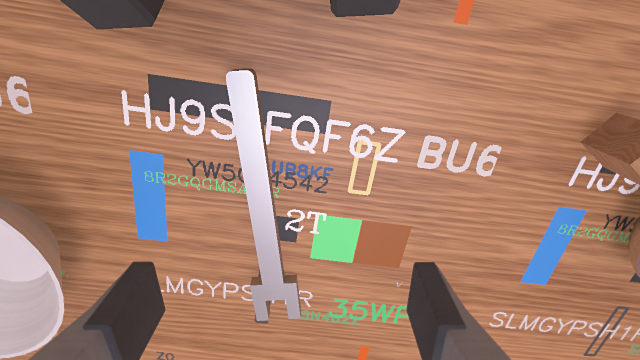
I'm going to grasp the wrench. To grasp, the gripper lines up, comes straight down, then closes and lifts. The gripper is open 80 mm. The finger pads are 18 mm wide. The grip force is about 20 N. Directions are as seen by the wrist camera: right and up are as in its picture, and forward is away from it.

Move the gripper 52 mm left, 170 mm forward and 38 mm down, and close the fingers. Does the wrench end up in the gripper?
No.

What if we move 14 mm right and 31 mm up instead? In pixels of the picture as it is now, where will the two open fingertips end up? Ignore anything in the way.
[204, 191] and [452, 191]

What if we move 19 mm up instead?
[160, 227] and [409, 228]

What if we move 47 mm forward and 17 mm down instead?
[209, 292] and [382, 292]

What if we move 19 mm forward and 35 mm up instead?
[184, 179] and [396, 180]

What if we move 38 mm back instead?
[72, 345] and [458, 345]

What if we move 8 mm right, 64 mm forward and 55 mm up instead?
[235, 138] and [392, 139]

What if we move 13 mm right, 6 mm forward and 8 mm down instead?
[208, 305] and [444, 305]

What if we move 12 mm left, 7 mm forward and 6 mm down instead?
[135, 299] and [369, 299]
